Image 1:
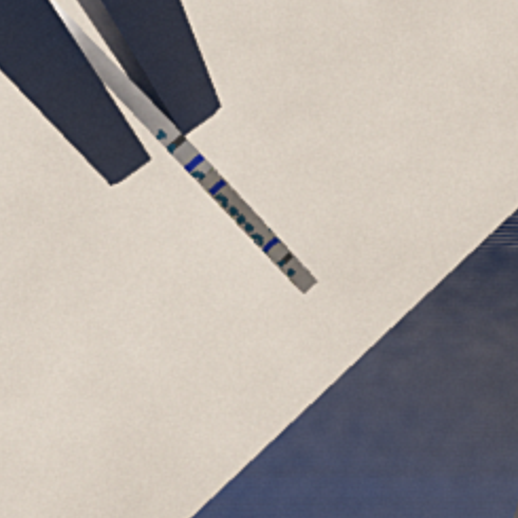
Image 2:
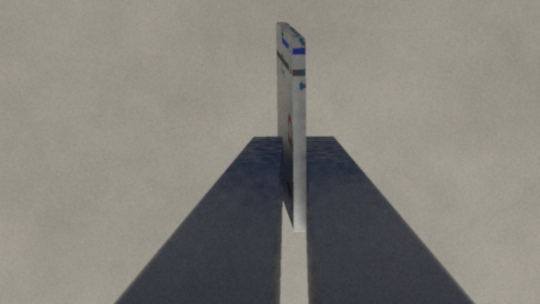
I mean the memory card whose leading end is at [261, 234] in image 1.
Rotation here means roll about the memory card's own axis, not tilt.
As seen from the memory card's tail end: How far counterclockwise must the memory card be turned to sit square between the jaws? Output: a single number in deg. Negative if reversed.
7
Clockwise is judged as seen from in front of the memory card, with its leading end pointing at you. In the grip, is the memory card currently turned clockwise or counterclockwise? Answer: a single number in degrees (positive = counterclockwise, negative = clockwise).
7
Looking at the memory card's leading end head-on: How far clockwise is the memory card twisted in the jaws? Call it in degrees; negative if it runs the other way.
-7
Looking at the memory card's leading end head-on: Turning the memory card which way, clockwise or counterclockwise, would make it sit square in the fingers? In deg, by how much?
Clockwise, 7 deg
